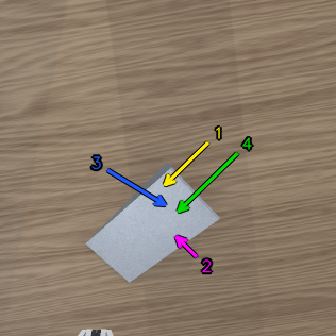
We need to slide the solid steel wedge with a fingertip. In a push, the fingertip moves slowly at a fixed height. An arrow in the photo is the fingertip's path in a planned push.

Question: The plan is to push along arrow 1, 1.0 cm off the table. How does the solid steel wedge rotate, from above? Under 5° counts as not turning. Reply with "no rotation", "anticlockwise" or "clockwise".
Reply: anticlockwise
